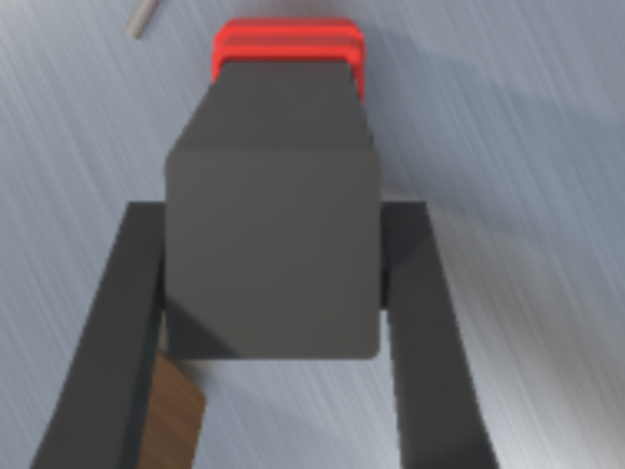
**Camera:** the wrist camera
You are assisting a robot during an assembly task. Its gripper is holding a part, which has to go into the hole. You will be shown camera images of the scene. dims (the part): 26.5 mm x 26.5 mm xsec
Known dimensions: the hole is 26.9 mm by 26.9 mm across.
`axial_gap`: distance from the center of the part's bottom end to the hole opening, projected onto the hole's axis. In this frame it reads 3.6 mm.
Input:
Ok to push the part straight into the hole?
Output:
Yes. It's lined up and straight, so push it straight in.
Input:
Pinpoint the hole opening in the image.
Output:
(286, 121)
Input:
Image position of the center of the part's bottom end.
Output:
(286, 124)
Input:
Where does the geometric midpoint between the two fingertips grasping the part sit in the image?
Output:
(277, 216)
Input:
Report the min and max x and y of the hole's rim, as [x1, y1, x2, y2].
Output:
[221, 57, 350, 184]
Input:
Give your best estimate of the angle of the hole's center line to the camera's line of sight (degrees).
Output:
10
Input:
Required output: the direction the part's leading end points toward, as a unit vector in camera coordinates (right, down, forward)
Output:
[0.00, -0.09, 1.00]
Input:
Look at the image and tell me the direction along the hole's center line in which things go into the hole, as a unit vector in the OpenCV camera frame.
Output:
[0.00, -0.09, 1.00]
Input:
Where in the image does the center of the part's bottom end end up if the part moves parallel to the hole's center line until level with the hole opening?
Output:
(286, 121)
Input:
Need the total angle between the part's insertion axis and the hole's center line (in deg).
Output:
0
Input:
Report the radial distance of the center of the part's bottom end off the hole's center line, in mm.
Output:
0
